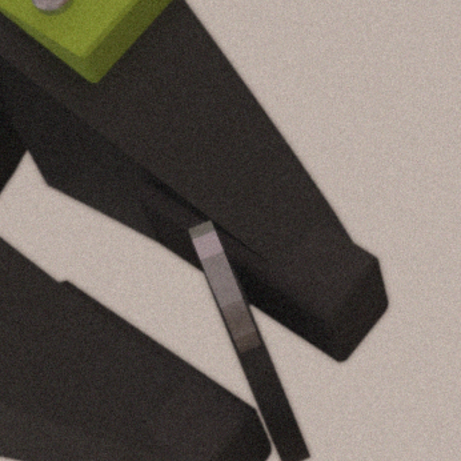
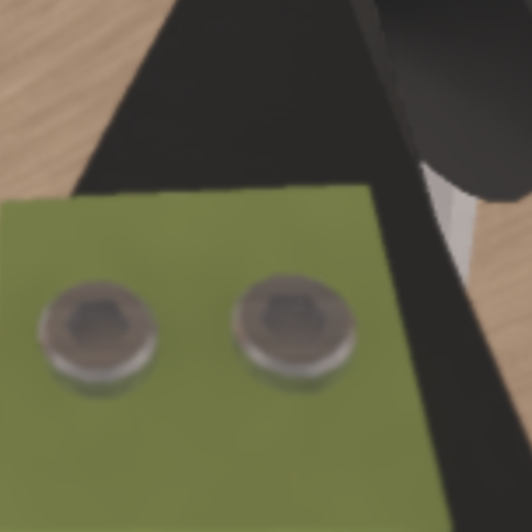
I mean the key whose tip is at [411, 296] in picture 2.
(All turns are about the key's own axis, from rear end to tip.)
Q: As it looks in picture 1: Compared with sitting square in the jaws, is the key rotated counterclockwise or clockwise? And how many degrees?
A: Clockwise, 31 degrees

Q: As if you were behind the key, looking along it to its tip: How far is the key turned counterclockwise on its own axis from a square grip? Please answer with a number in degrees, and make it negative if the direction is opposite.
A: 31

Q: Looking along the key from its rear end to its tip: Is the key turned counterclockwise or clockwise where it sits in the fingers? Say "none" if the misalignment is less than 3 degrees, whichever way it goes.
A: Counterclockwise
